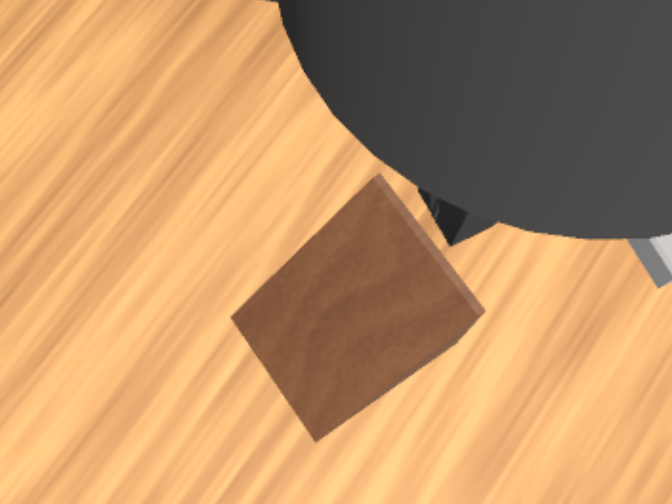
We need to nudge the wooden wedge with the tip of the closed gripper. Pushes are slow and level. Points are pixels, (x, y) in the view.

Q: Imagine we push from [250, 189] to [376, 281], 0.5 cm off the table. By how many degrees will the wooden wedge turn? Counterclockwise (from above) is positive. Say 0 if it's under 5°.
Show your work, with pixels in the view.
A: In the view, it goes mostly right.
The center of mass is at [366, 306]. Projected to the push's height, it's at [364, 313].
The push's line passes above the center of mass.
Pushing right, above the center of mass, turns it clockwise.
Answer: -14
